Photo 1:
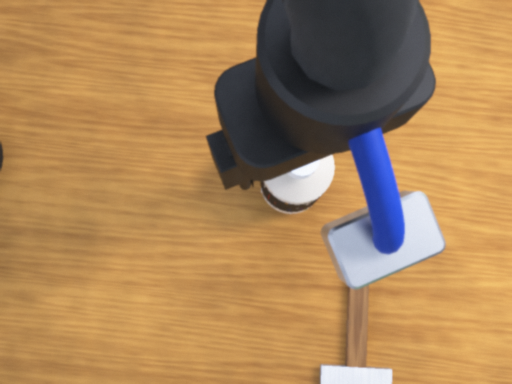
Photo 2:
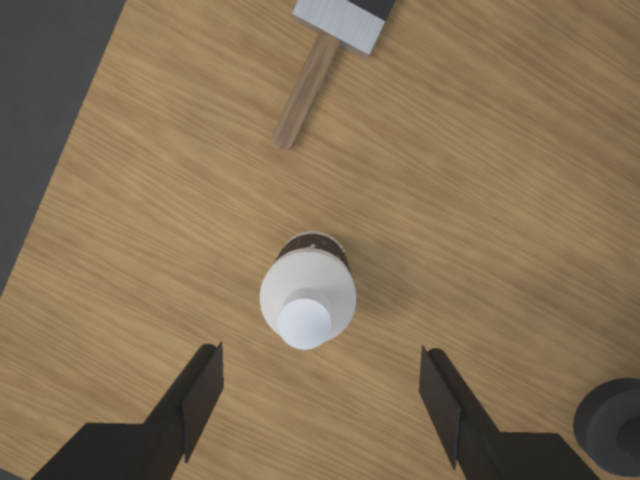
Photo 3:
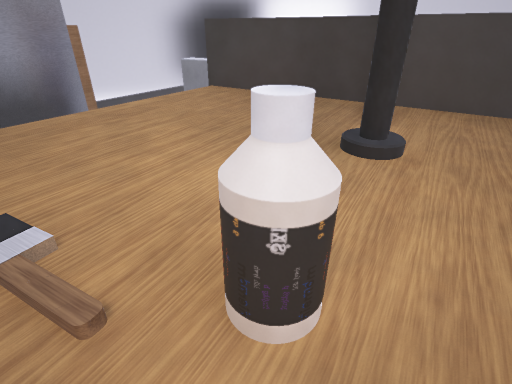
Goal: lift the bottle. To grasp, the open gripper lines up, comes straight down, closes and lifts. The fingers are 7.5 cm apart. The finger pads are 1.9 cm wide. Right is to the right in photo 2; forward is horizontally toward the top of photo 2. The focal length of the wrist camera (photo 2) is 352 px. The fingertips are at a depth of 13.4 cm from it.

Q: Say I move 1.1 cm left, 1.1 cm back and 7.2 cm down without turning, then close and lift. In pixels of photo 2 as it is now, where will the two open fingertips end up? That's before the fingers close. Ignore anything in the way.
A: (241, 319) and (367, 321)

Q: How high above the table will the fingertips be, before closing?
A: 10.8 cm

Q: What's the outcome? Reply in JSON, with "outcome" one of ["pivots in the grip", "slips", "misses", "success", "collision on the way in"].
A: {"outcome": "success"}

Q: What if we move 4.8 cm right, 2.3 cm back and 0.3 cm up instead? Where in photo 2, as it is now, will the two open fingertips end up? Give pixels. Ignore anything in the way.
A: (348, 424) and (544, 429)

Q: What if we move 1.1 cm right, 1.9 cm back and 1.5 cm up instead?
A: (243, 437) and (460, 442)

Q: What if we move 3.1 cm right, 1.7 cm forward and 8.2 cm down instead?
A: (312, 269) and (437, 271)

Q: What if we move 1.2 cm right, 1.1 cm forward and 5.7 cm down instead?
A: (274, 290) and (415, 293)

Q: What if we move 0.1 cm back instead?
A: (223, 368) and (419, 372)

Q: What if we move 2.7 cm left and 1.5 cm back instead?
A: (156, 400) and (348, 404)

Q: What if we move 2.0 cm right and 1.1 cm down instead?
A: (280, 351) and (463, 355)

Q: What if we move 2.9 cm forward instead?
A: (219, 291) and (423, 295)
